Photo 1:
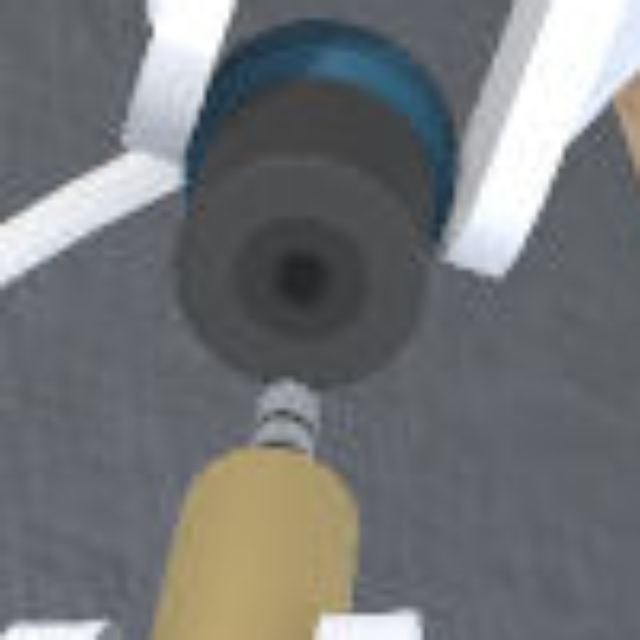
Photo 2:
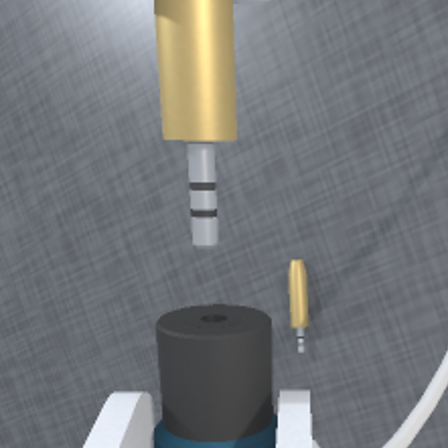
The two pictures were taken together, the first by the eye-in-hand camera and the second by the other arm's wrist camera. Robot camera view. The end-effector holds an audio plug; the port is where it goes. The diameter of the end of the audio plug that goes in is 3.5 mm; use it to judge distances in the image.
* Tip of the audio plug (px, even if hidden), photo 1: (290, 404)
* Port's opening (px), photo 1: (301, 279)
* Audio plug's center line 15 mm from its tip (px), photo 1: (268, 533)
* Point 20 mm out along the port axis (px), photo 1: (274, 431)
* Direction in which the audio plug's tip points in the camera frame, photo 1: [-0.02, -0.54, 0.84]
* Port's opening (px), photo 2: (214, 318)
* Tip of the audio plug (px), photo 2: (205, 246)
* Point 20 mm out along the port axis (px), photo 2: (207, 167)
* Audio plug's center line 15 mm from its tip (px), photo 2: (200, 131)
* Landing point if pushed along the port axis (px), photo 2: (208, 311)
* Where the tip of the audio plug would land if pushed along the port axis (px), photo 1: (301, 336)
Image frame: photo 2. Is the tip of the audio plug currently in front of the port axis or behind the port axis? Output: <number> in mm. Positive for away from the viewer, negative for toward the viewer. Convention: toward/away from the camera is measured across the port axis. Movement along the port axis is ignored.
4
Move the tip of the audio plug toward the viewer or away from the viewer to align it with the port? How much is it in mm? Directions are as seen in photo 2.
4 mm toward
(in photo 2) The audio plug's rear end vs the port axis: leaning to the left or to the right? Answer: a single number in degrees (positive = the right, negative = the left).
0
